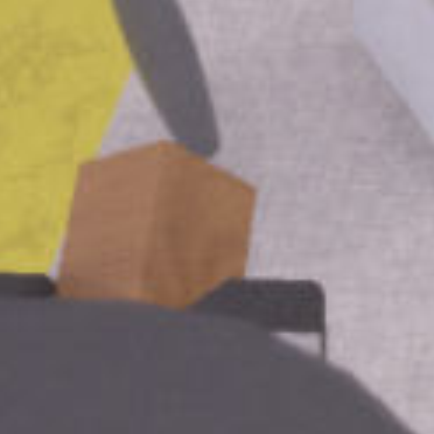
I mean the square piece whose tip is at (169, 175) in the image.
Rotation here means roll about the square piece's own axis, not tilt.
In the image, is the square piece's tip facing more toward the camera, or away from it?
away
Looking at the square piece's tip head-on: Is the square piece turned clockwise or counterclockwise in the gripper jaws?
clockwise
